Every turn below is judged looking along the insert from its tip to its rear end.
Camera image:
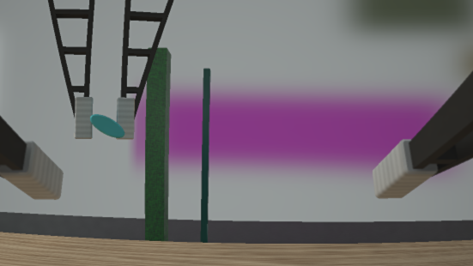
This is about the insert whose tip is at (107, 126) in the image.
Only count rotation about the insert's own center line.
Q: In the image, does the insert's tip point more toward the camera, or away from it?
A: toward
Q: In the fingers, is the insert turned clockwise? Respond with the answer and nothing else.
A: yes
